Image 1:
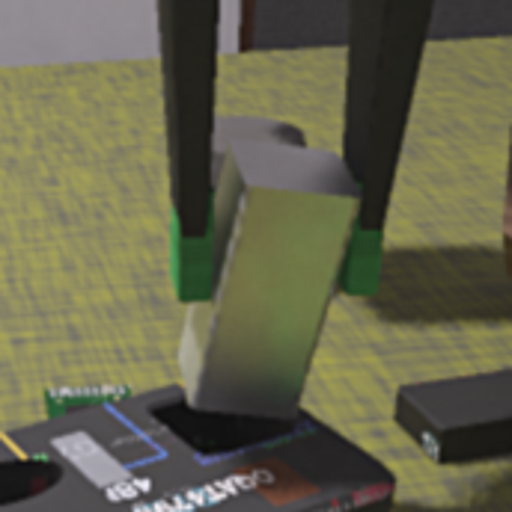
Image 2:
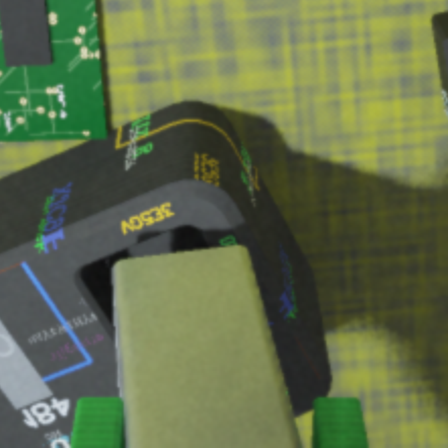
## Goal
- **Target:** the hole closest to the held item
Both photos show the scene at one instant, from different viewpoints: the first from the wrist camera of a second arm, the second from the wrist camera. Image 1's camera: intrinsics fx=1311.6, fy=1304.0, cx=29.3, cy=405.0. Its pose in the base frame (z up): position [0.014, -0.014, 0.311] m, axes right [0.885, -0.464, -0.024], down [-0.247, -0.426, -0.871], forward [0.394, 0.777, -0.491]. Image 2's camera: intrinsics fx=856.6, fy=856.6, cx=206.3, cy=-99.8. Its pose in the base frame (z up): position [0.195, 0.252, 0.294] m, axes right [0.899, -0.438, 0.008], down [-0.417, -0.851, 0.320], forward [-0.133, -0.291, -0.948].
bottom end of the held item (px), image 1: (235, 384)
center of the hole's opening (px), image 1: (221, 417)
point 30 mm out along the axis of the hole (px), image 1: (229, 272)
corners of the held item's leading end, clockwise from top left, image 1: (176, 351), (277, 362), (298, 419), (190, 408)
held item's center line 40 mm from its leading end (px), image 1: (286, 193)
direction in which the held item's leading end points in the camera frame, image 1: [-0.14, 0.83, 0.55]
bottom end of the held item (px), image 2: (181, 303)
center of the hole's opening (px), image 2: (163, 297)
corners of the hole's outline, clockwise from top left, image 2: (73, 273), (193, 224), (251, 321), (135, 366)
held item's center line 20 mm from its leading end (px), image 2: (203, 427)
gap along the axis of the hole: 5.0 mm
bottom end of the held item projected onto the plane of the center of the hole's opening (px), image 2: (182, 279)
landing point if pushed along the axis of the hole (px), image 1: (234, 407)
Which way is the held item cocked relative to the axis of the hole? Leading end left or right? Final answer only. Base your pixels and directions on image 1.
left
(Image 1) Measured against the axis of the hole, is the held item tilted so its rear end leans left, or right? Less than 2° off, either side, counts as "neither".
right
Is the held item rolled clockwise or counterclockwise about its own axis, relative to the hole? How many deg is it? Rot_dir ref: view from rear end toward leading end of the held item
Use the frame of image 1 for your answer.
clockwise, 26°
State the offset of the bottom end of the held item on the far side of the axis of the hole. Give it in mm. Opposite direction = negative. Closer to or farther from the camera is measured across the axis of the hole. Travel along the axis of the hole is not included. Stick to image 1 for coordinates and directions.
4.1
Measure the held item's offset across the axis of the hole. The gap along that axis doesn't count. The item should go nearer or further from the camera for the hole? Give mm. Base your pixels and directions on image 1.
Nearer, 4.1 mm.
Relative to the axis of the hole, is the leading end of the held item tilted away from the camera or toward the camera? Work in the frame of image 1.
away
